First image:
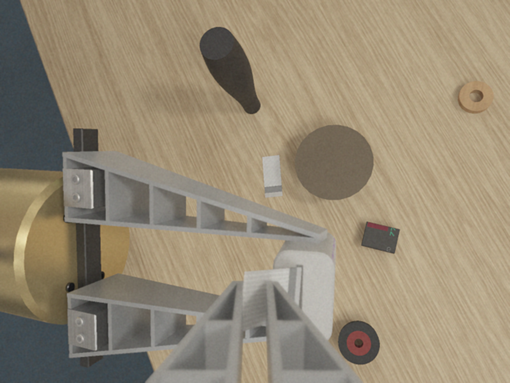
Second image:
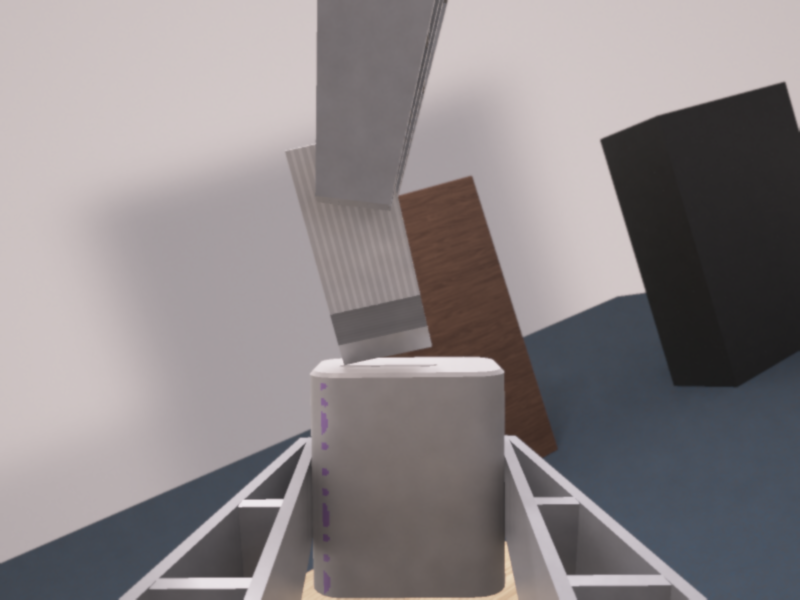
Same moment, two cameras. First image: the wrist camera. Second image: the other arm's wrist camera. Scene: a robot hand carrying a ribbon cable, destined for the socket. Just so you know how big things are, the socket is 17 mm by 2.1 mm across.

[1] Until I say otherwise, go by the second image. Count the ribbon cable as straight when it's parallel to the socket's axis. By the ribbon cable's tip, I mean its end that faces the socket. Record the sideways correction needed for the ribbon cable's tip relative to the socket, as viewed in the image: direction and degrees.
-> Left, 12°
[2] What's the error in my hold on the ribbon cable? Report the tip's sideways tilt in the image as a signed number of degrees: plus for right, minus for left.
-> 12°
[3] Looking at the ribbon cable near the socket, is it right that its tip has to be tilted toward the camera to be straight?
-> Yes
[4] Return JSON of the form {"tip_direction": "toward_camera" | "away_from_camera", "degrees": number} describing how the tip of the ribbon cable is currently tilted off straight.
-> {"tip_direction": "away_from_camera", "degrees": 18}
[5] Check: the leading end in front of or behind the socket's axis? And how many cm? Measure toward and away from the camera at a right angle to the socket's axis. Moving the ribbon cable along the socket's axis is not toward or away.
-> 0.01 cm in front
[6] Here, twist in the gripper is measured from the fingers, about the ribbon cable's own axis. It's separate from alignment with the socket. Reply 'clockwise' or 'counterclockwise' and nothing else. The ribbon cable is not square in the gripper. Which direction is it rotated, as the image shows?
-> clockwise
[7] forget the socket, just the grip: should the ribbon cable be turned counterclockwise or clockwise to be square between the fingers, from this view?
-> counterclockwise
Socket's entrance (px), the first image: (299, 288)
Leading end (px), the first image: (298, 290)
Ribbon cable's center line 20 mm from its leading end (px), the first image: (273, 295)
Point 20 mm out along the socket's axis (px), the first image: (292, 309)
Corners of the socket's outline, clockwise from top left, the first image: (296, 265), (302, 265), (301, 312), (295, 311)
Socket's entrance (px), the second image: (388, 365)
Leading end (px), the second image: (387, 354)
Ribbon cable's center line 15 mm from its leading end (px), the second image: (368, 277)
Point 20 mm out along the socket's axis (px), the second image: (387, 254)
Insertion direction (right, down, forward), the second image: [0.01, 1.00, 0.04]
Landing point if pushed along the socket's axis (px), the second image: (387, 365)
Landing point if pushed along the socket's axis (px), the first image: (298, 288)
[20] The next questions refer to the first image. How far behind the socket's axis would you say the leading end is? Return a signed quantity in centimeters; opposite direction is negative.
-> -0.01
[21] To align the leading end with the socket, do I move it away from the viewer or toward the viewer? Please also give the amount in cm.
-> 0.01 cm away
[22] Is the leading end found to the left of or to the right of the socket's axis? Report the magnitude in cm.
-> 0.01 cm left
